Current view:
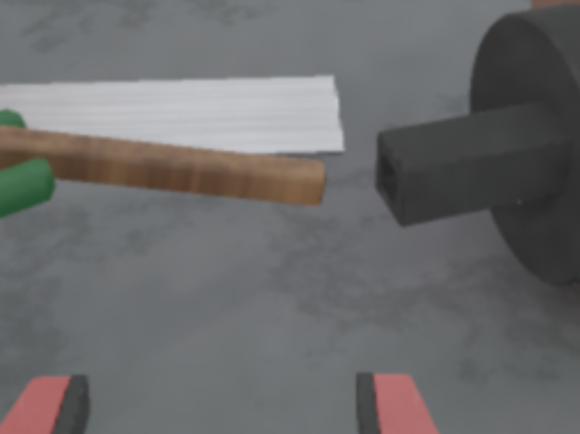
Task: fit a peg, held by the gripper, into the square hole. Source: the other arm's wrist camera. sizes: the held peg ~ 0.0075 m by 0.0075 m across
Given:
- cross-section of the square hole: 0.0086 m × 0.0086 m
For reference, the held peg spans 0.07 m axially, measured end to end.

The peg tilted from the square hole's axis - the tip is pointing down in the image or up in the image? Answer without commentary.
Down
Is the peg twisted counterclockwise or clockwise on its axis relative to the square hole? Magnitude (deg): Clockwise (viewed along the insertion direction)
Hard to tell from this view: somewhere between 13° clockwise and 16° counterclockwise. A closer look or another angle would help.
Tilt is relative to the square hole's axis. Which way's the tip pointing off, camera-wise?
Toward the camera.
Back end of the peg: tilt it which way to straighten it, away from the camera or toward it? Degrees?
Toward the camera, 4°
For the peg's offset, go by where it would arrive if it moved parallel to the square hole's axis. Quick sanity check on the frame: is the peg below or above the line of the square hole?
Above
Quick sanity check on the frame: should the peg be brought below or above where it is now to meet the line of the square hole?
Below
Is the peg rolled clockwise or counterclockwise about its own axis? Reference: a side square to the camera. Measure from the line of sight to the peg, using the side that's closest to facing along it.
Clockwise
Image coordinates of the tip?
(321, 183)
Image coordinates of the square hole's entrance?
(388, 179)
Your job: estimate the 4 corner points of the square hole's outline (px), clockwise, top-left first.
(382, 151), (397, 174), (395, 208), (380, 184)
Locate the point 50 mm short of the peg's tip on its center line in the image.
(72, 157)
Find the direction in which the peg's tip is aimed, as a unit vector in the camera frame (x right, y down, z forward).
[0.98, 0.11, 0.16]
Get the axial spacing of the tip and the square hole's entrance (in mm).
14.6 mm
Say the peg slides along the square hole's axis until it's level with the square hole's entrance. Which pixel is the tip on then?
(388, 170)
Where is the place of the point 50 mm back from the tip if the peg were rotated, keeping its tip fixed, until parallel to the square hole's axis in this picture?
(76, 232)
